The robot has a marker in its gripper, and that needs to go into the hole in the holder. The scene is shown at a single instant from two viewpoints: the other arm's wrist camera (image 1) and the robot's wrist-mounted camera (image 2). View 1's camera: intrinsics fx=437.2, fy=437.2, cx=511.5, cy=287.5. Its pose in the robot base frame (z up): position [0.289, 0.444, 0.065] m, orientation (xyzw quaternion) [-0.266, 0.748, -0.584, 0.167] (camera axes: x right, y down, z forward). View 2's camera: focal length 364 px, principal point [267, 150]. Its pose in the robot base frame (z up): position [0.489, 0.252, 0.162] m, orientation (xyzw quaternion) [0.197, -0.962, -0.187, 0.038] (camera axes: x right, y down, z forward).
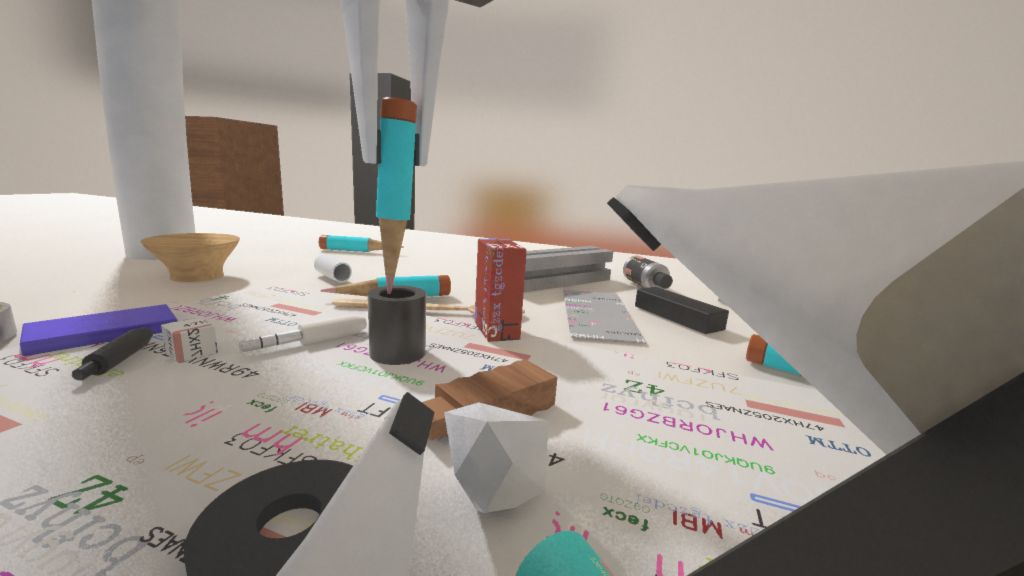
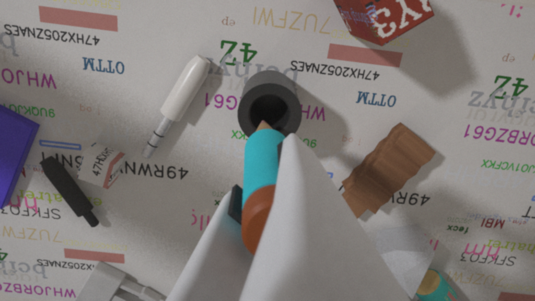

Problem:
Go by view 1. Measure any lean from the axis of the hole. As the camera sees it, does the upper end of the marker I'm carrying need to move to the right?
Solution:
No
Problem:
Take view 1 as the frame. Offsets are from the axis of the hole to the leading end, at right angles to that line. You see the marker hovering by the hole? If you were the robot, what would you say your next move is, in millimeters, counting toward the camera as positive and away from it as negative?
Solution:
-1 mm
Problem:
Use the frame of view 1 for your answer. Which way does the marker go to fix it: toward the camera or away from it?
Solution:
Away from the camera, 1 mm.
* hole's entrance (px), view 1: [397, 292]
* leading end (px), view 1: [389, 293]
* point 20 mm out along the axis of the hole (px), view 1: [397, 256]
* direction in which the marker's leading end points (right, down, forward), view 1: [-0.12, 0.97, 0.23]
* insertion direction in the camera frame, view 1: [-0.06, 0.96, 0.26]
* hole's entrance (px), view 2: [269, 115]
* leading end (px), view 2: [263, 122]
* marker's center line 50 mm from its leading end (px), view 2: [268, 160]
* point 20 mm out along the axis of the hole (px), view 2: [269, 128]
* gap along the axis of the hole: 0 mm
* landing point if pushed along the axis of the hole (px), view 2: [263, 122]
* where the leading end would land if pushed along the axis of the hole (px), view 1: [389, 293]
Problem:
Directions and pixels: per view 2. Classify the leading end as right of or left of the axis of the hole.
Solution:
left
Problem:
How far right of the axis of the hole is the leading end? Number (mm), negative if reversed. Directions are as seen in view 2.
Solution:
-3
